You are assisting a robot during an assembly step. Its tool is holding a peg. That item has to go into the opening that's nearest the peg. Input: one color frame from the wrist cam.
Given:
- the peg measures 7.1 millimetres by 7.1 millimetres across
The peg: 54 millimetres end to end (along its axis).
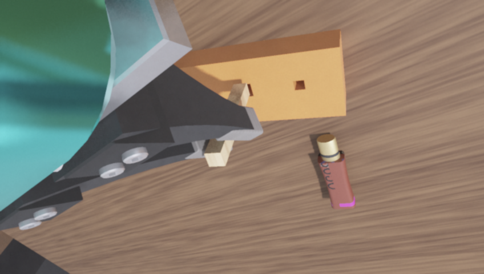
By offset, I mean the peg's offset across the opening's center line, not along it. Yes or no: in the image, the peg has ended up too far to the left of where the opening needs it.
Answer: Yes

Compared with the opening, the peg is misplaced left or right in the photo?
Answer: Left

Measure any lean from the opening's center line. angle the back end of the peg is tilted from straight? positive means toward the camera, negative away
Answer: +3°

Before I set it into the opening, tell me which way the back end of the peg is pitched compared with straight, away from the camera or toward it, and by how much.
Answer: Toward the camera by 3°

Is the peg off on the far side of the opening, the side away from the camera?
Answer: No

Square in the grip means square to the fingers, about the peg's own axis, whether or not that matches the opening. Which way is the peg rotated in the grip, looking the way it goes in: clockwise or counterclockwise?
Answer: clockwise
